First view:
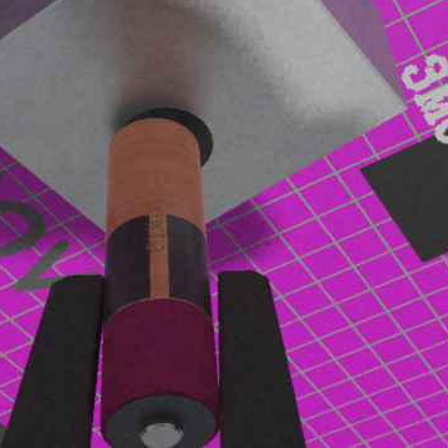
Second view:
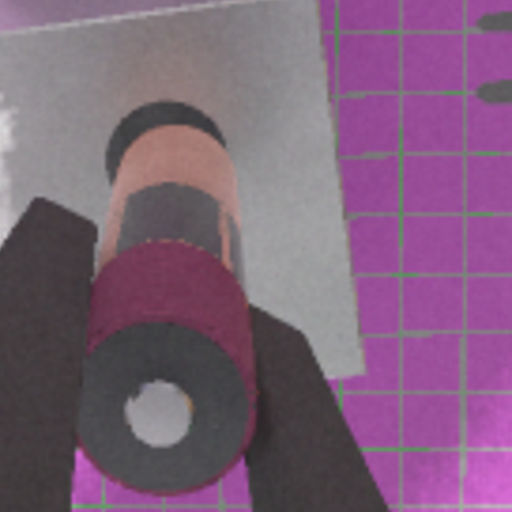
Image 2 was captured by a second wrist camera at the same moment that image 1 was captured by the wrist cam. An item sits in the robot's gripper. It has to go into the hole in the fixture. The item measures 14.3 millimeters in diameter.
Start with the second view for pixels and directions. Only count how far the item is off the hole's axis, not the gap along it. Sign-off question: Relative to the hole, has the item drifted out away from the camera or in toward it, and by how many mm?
Out away from the camera, 1.7 mm

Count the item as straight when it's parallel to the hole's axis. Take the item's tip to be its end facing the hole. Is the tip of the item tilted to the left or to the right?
The tip is tilted to the right.

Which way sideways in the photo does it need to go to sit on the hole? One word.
left

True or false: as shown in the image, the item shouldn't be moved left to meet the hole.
False
